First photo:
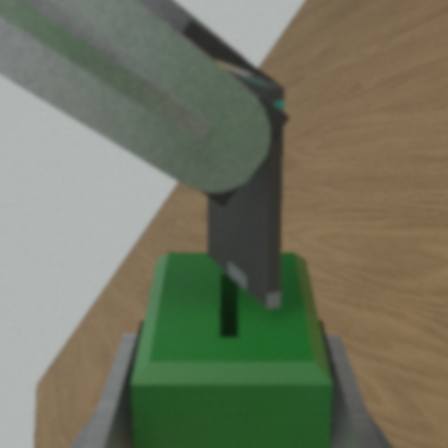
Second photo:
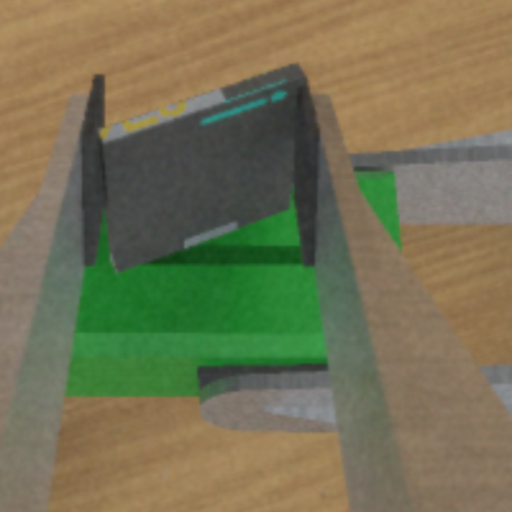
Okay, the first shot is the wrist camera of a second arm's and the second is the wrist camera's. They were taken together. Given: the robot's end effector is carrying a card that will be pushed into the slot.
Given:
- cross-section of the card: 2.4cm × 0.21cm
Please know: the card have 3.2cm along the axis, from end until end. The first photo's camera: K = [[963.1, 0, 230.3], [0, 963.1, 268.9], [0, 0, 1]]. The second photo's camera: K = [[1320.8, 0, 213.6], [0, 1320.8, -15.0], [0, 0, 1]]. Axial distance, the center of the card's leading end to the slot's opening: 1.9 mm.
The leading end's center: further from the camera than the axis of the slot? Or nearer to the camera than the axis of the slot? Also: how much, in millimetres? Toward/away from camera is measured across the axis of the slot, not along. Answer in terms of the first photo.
4.4 mm further
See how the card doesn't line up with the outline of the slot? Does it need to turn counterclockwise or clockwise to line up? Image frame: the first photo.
clockwise
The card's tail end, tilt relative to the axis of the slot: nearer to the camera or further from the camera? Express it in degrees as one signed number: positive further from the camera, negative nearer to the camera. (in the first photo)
0
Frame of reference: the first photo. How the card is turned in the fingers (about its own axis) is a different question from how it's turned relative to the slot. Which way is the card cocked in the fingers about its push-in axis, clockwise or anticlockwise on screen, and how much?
anticlockwise, 22°
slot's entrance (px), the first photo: (229, 303)
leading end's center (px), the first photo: (241, 280)
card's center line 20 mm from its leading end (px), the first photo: (241, 154)
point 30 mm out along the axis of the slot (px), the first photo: (229, 106)
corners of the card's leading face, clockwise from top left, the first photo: (207, 256), (219, 254), (280, 307), (266, 309)
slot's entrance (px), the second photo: (235, 255)
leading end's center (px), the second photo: (201, 234)
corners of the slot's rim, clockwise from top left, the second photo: (140, 244), (330, 245), (331, 265), (139, 264)
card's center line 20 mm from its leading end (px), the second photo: (201, 156)
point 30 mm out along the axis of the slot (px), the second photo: (241, 135)
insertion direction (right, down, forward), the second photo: [-0.01, 0.61, 0.79]
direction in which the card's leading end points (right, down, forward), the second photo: [-0.01, 0.61, 0.79]
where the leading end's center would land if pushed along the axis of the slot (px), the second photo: (201, 241)
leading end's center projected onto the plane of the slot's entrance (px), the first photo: (241, 291)
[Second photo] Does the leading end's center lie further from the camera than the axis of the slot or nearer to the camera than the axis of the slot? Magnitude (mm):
1.7 mm further
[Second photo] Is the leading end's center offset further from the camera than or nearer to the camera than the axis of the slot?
further
